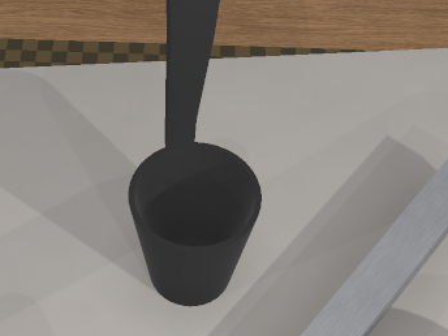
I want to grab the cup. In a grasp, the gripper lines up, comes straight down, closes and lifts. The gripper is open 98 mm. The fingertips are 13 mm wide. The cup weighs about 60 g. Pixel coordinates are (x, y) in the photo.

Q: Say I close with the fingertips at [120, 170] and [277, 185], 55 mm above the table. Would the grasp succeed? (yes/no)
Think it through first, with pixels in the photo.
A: Way in: clear.
The fingers overlap it by 31 mm from their tips.
They meet a corner or a slope.
That's too steep for friction to hold.
Answer: no
